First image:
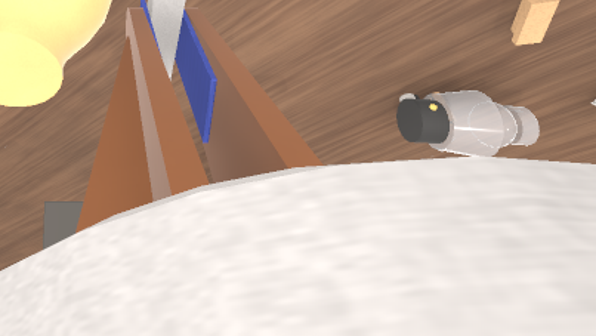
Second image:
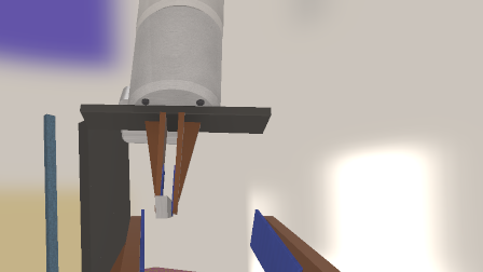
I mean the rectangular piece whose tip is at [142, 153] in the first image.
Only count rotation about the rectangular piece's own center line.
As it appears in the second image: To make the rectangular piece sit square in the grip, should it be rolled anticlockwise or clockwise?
clockwise

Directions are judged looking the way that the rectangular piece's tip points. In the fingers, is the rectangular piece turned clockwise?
yes

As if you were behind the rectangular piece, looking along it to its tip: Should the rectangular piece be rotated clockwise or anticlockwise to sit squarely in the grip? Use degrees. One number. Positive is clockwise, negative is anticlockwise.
-5
